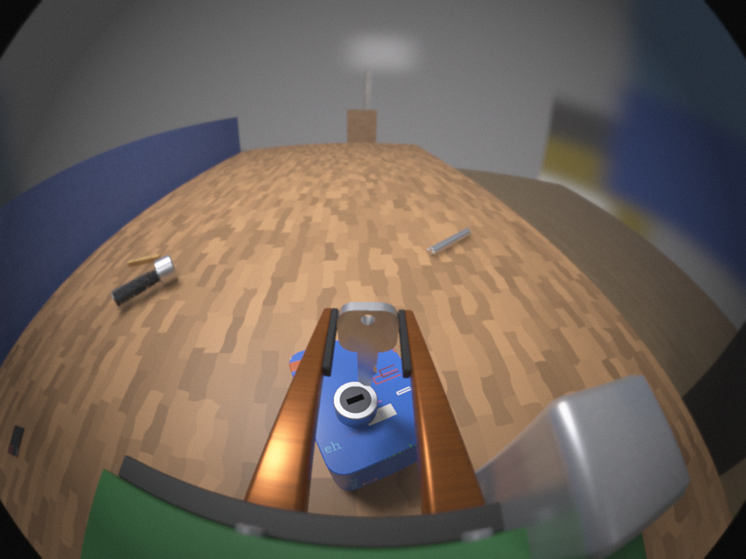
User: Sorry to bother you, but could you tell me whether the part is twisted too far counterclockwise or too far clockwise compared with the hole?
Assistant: Clockwise
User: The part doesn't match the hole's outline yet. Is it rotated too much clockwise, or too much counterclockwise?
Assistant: It's rotated too much clockwise.
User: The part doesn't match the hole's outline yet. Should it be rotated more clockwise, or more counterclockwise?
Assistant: It should be rotated more counterclockwise.
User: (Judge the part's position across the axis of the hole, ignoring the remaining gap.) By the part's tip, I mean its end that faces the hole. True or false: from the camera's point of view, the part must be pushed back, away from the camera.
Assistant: False
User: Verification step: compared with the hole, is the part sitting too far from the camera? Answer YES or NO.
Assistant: YES
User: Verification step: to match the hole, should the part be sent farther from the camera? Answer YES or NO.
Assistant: NO
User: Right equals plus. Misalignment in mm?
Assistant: 4.9 mm
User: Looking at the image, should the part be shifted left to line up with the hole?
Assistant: Yes
